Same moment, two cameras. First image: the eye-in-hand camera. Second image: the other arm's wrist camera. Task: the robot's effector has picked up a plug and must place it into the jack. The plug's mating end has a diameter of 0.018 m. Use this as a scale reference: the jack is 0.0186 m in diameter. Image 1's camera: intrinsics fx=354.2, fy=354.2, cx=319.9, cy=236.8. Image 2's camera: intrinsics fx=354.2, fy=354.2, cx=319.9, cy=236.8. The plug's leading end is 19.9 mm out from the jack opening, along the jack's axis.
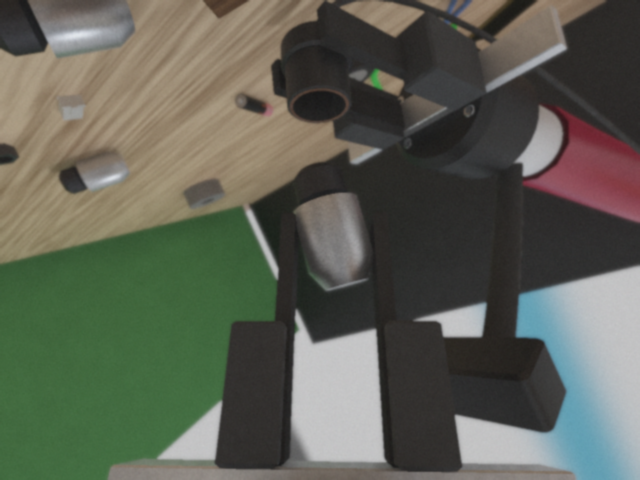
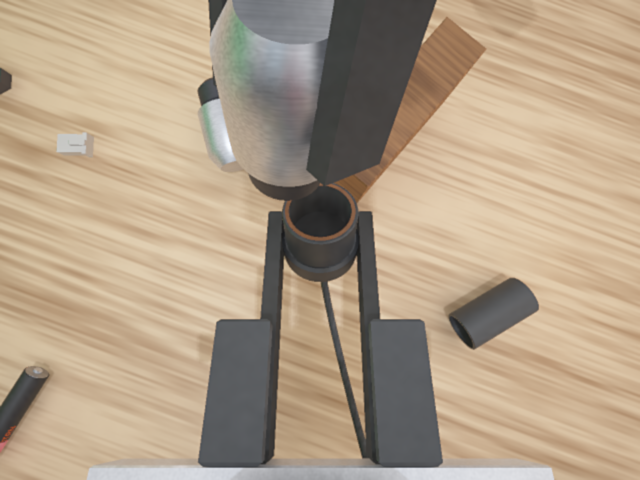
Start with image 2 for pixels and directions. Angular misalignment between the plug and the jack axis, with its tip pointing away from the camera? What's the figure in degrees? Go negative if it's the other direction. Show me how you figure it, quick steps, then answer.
If it were straight, the plug would be seen about 41° from end-on
It's seen about 31° from end-on
Its back end leans 41 - 31 = 10° towards the camera, so its tip points away from the camera
=> +10
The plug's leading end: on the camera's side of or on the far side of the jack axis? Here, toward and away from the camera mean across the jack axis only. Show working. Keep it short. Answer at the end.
Image 2: tip at x=286, y=172, jack at x=320, y=210
Image 1: tip at x=315, y=169, jack at x=319, y=106
Let g be the gap along the axis, d the offset away from image 2's camera, and s the offset to the right in image 2
s ≈ -8.3 mm
In image 2 it looks 9.2 mm out along the axis: 0.57 g + 0.82 d + 0.06 s = 9.2
In image 1 it looks 21.1 mm out along the axis: 0.84 g - 0.3 d - 0.45 s = 21.1
Solving: g = 19.9 mm, d = -2.0 mm
=> Camera's side
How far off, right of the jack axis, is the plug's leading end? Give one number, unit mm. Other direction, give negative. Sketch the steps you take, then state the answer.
Tip at x=286, y=172, jack at x=320, y=210
Gap along the axis ≈ 19.9 mm
Pushed straight in, it lands at x=292, y=218
Its miss has a component of 28.7 px left
Scale that way ≈ 3.44 px/mm
Offset = 28.7 / 3.44 = 8.3 mm
=> -8.3
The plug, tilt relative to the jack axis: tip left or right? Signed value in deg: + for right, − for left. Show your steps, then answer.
Tip at x=286, y=172
30 mm back along its center line: x=288, y=75
If it were straight, that would be at x=270, y=53
The difference has a component of 17.6 px right
At about 6.07 px/mm, that's 17.6 / 6.07 = 2.9 mm
Its back end leans asin(2.9 / 30) = 6° that way, so its tip points left
=> -6
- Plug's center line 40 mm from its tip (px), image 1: x=345, y=277
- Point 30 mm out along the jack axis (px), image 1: x=324, y=188
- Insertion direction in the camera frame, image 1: [-0.06, -0.98, 0.21]
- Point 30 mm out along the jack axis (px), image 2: x=319, y=131
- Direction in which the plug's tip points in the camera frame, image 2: [-0.11, 0.35, 0.93]
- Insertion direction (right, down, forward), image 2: [0.00, 0.51, 0.86]
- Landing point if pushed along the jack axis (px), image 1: x=312, y=119
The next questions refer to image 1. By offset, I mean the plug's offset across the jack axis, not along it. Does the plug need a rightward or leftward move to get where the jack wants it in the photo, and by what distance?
Rightward, 2.8 mm
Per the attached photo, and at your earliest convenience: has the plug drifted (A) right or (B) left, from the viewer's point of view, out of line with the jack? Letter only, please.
B
